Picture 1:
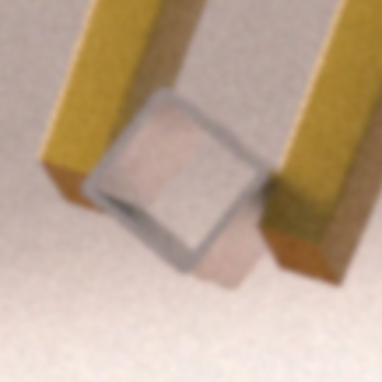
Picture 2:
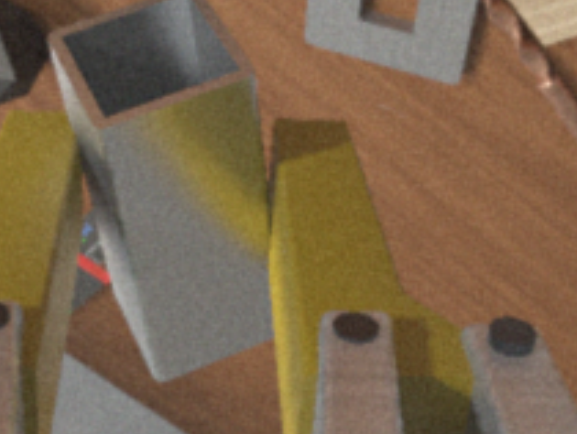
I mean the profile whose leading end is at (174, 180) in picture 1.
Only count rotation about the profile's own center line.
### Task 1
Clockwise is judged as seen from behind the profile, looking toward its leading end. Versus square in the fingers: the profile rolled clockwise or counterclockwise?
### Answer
Counterclockwise

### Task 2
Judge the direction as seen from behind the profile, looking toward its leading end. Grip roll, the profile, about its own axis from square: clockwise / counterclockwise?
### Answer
Counterclockwise

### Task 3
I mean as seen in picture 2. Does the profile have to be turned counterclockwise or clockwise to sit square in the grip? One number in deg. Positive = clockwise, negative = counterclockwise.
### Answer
22

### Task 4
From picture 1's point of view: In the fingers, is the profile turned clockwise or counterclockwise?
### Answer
Clockwise
